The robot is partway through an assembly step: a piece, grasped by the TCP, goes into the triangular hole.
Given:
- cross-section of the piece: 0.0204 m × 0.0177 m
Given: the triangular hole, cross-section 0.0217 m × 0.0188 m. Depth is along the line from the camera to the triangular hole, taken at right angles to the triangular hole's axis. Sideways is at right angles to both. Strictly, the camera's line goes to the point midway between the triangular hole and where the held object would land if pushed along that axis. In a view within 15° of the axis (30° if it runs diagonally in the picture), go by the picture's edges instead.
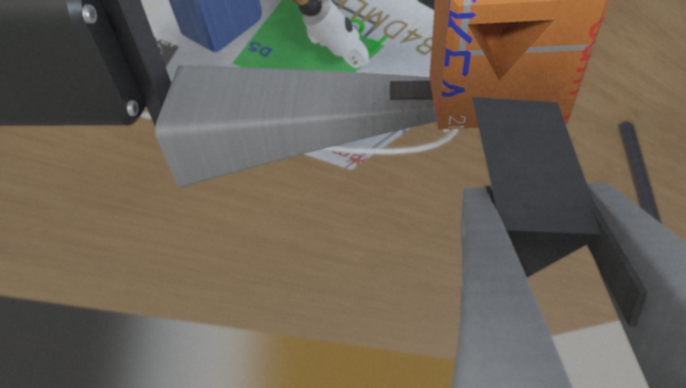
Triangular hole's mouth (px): (506, 42)
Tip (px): (507, 118)
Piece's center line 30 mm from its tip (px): (534, 218)
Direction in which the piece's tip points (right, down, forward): [0.00, -0.77, 0.63]
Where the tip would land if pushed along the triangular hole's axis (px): (490, 57)
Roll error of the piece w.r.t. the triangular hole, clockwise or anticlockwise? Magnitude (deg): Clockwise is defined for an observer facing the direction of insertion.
Clockwise, 8 degrees
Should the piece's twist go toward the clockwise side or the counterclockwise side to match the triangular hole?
counterclockwise
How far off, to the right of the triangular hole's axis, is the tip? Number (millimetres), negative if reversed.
-5
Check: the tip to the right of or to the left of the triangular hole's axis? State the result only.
Left
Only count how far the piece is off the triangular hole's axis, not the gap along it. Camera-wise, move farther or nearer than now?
Nearer
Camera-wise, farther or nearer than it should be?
Farther
